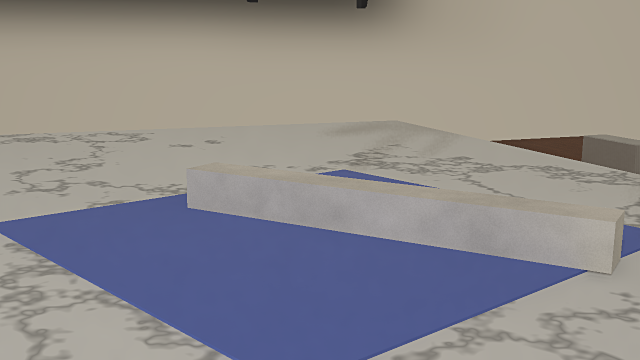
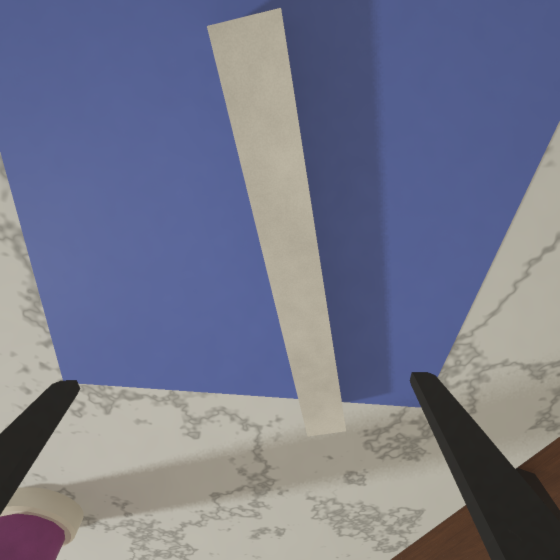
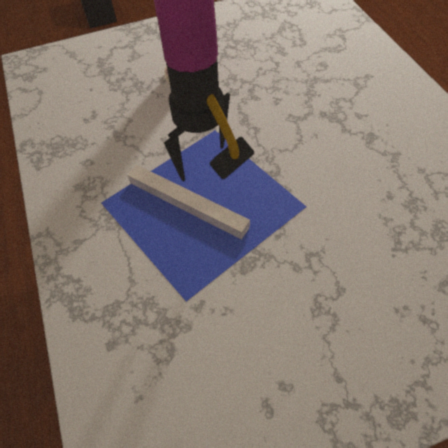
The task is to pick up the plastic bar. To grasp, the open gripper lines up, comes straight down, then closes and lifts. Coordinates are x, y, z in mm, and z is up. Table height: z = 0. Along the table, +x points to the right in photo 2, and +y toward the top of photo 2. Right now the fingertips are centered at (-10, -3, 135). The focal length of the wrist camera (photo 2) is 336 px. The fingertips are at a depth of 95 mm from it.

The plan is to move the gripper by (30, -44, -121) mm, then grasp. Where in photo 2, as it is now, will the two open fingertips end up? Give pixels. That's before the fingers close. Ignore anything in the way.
(236, 292) and (377, 289)

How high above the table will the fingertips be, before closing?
14 mm

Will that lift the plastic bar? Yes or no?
Yes

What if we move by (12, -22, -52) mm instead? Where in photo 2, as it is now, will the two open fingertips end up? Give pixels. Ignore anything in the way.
(177, 331) and (386, 326)

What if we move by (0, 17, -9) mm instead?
(77, 318) and (410, 310)
